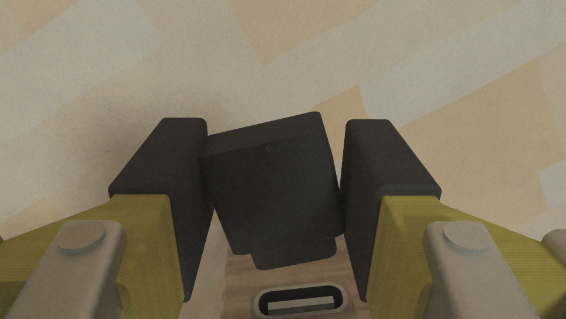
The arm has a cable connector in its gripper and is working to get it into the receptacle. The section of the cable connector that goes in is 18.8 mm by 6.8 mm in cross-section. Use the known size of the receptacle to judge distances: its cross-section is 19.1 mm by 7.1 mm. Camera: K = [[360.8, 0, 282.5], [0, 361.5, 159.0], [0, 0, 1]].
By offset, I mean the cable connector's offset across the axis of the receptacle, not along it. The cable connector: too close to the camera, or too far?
Too far
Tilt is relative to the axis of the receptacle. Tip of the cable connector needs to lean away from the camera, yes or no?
No
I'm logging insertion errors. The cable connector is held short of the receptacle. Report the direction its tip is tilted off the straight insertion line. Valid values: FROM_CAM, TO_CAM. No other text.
FROM_CAM
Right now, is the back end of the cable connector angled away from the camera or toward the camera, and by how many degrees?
Toward the camera, 3 degrees
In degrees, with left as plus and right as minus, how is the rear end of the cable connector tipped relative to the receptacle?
+9°
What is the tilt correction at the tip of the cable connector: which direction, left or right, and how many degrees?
Left, 9°
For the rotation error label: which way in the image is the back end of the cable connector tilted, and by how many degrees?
Left, 9°
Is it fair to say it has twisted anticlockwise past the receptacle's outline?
No
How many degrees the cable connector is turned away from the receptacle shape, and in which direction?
3° clockwise
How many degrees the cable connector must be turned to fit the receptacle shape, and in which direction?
3° counterclockwise
